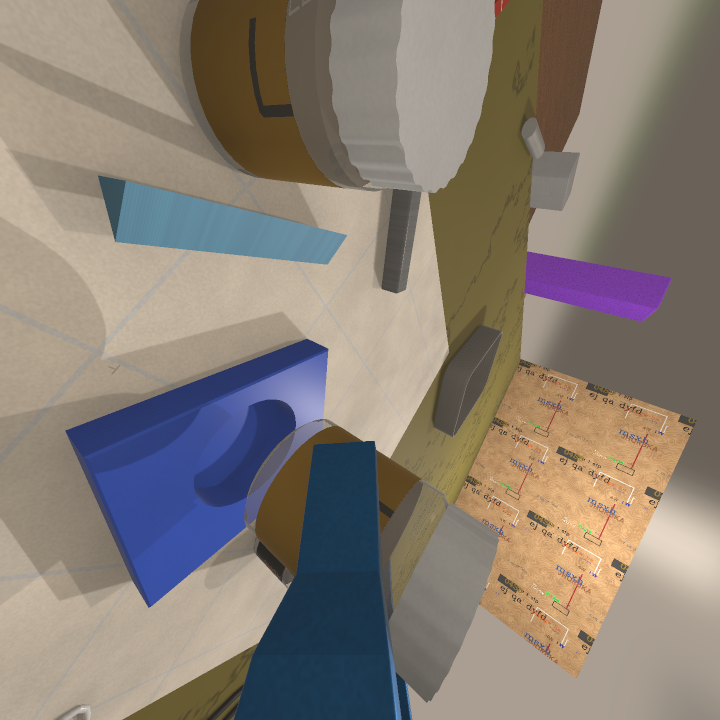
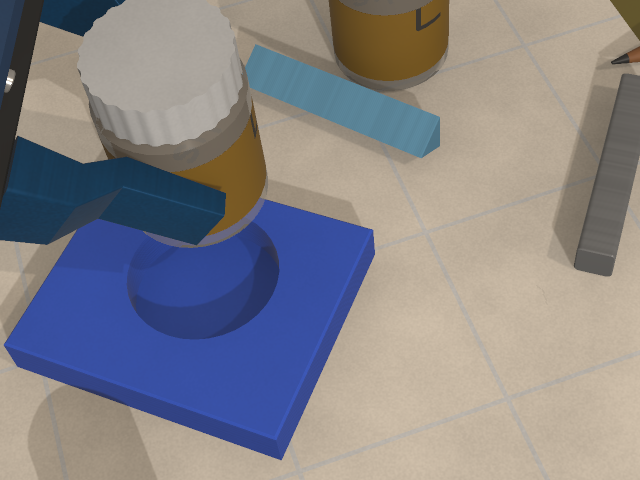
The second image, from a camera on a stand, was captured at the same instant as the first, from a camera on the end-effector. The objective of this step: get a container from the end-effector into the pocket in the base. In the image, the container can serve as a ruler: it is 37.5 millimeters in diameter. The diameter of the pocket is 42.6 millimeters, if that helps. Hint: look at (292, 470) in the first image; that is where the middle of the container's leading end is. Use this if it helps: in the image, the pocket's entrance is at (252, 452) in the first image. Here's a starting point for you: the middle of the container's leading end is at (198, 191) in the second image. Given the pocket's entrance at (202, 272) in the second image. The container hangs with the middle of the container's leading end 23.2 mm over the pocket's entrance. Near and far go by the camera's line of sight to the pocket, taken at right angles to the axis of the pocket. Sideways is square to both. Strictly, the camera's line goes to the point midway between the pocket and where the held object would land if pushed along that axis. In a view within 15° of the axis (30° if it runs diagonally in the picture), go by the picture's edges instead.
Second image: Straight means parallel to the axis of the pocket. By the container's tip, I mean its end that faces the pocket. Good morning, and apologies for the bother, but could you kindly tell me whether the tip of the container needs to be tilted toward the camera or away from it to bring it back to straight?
Toward
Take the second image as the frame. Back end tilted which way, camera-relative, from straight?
Toward the camera.
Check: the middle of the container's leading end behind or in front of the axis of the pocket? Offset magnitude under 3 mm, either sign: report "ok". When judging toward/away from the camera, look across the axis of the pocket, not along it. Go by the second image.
behind
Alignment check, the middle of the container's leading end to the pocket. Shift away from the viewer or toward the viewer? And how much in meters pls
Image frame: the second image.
toward, 0.0091 m
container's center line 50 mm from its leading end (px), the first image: (443, 590)
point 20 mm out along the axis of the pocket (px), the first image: (289, 483)
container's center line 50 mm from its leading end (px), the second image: (160, 65)
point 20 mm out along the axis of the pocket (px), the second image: (189, 230)
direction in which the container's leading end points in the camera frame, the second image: [0.08, 0.54, 0.84]
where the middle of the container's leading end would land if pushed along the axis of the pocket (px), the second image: (212, 242)
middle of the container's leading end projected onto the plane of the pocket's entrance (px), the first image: (246, 433)
